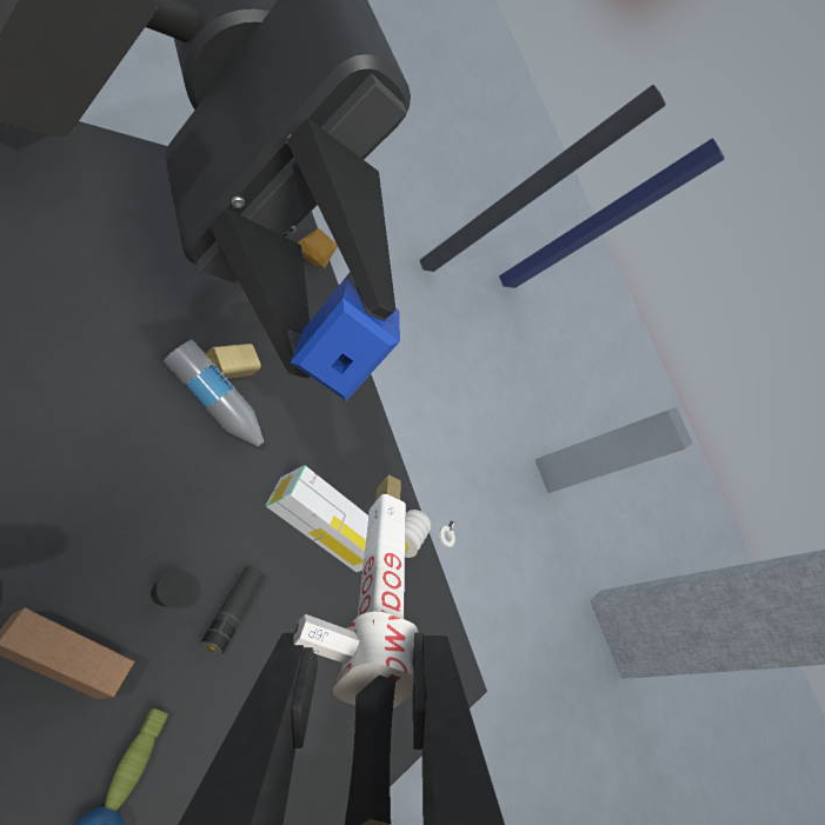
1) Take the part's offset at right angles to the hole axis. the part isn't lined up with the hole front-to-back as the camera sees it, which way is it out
back, away from the camera
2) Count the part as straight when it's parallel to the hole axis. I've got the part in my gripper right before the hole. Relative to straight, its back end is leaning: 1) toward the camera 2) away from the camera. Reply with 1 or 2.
2
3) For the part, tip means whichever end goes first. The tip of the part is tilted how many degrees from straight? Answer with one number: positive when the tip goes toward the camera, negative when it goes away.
+4.4°
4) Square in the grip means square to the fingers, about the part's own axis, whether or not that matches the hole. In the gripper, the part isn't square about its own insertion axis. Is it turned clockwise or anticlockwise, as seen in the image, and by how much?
clockwise, 30.1°
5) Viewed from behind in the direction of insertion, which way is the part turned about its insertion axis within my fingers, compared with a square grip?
Clockwise
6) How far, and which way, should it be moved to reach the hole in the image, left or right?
17.1 mm left
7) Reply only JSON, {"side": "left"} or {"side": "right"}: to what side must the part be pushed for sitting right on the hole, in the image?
{"side": "left"}
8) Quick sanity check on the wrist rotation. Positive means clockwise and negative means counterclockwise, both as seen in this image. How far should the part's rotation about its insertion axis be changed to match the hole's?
7.7°
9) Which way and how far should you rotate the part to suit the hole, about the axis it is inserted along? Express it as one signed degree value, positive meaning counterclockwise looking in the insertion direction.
-7.7°
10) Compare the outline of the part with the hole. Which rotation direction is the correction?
Clockwise
